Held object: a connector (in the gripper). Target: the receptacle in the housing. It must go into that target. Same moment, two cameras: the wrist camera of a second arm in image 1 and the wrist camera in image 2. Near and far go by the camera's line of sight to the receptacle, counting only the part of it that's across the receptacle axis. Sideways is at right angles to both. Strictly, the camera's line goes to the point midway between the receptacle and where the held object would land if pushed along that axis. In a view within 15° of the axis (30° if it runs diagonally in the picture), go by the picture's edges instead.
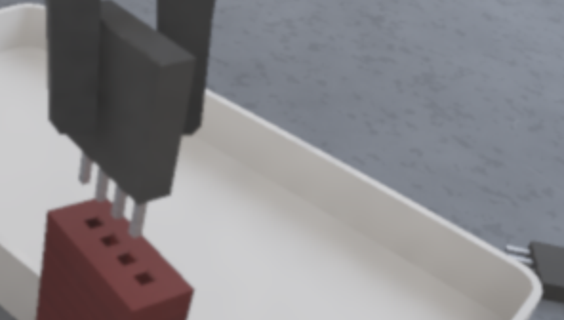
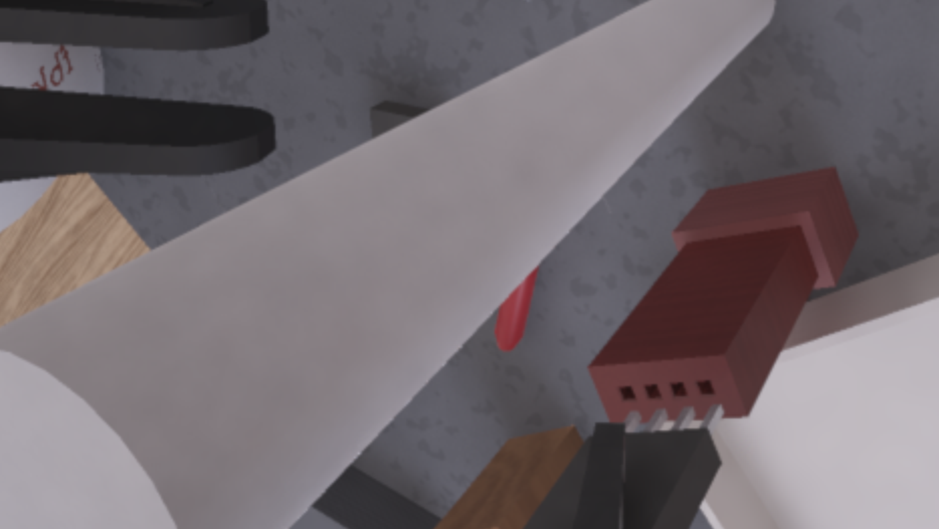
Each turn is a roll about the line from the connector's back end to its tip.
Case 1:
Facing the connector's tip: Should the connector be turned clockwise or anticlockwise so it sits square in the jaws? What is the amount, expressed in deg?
anticlockwise, 23°
